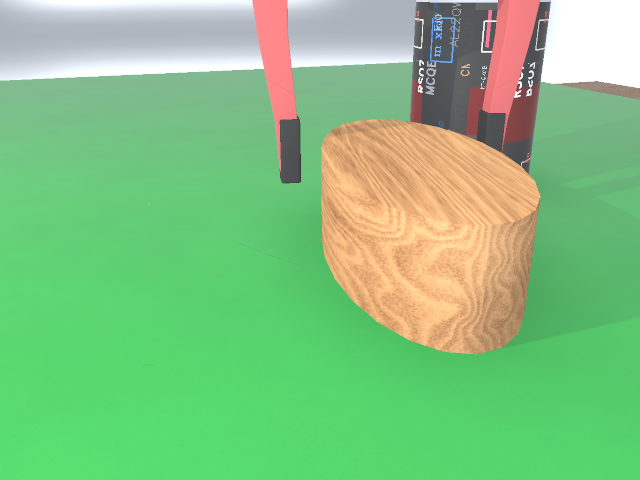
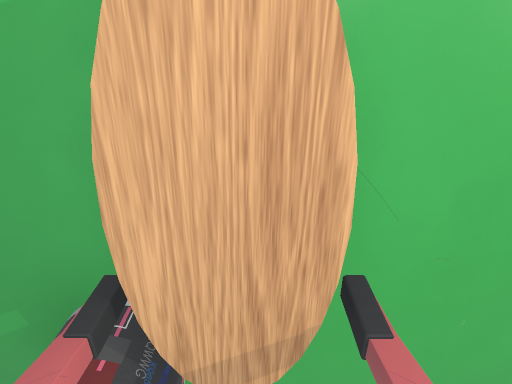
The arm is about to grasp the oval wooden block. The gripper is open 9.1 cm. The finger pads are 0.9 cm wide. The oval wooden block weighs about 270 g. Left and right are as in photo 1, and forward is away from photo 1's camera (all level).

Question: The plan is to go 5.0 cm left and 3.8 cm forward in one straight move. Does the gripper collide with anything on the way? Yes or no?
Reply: Yes
